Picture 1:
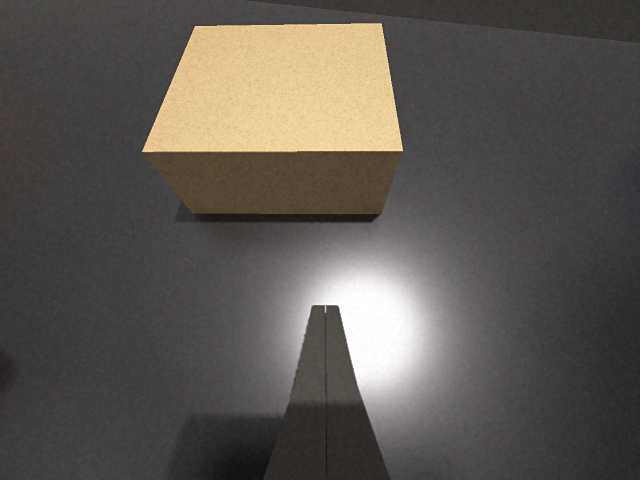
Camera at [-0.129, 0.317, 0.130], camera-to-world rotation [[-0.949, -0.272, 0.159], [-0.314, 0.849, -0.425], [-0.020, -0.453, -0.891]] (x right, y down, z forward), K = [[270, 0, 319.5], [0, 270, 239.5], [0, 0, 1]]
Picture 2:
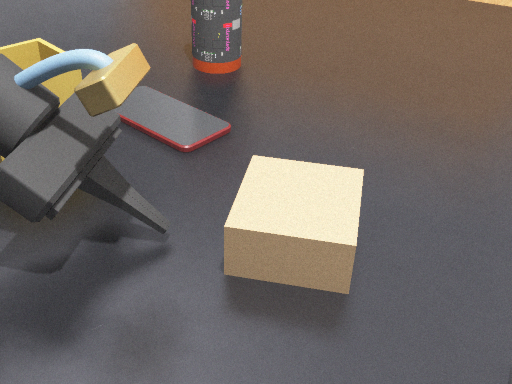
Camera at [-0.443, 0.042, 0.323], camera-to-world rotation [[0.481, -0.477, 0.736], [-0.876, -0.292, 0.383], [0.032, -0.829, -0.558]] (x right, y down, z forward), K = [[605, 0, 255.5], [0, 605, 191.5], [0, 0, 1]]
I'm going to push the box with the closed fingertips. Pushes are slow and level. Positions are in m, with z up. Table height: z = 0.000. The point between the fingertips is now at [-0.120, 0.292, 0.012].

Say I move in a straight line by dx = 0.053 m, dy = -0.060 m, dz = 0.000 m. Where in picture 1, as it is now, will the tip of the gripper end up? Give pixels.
[267, 176]

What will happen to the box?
It slides, and turns clockwise by about 5° (seen from above).
